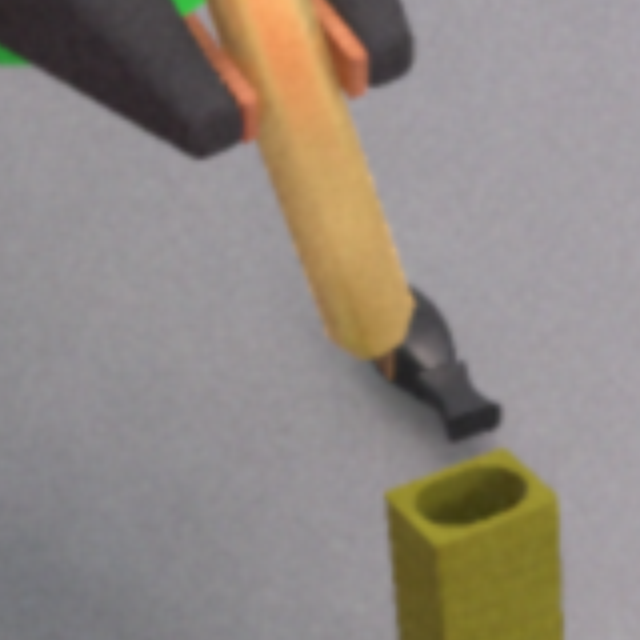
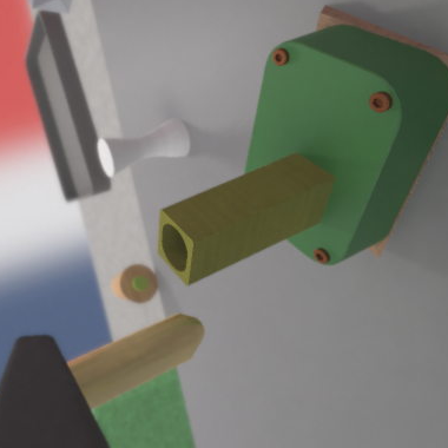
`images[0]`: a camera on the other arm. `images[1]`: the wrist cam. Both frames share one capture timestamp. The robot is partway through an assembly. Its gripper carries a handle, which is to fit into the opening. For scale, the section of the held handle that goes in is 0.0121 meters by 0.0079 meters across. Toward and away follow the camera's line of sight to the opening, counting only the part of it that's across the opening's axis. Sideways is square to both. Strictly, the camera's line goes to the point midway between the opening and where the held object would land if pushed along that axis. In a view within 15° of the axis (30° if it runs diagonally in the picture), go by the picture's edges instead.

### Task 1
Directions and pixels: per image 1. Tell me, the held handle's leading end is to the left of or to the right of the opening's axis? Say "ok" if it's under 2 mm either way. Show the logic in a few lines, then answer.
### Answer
Leading end at (379, 344), opening at (471, 495)
Gap along the axis ≈ 10.7 mm
Pushed straight in, it lands at (385, 413)
Its miss has a component of 78.7 px to the left
Scale that way ≈ 7.73 px/mm
Offset = 78.7 / 7.73 = 10.2 mm
Answer: Left
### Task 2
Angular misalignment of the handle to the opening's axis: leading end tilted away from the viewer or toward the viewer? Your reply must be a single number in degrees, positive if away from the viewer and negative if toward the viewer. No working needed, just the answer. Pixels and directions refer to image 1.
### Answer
1
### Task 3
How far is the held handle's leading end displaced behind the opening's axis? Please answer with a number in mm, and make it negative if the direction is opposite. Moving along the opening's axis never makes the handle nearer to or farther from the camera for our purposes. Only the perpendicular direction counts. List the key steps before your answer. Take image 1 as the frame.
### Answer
Image 1: leading end at (379, 344), opening at (471, 495)
Image 2: leading end at (195, 330), opening at (174, 247)
Let g be the gap along the axis, d the offset away from image 1's camera, and s the offset to the right in image 1
s ≈ -10.2 mm
In image 1 it looks 20.3 mm out along the axis: 0.82 g + 0.58 d + 0.01 s = 20.3
In image 2 it looks 18.6 mm across the axis (down is positive): 0.99 d + 0.14 s = 18.6
Solving: g = 10.6 mm, d = 20.2 mm
Answer: 20.2
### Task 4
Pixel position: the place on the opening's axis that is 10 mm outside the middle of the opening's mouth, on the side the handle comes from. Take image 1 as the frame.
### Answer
(466, 429)
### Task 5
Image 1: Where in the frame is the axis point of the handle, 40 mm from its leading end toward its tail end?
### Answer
(283, 72)
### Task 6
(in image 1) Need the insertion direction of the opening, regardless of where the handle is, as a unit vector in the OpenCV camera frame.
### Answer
[0.05, 0.78, 0.62]
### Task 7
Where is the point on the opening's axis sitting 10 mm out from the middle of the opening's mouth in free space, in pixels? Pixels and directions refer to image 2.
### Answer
(142, 262)
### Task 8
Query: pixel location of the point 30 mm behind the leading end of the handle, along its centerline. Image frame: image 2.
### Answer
(84, 383)
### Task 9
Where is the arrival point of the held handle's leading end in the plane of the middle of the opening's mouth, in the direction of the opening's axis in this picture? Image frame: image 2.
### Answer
(233, 311)
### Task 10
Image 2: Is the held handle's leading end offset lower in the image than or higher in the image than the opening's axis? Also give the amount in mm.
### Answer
Lower, 19.6 mm
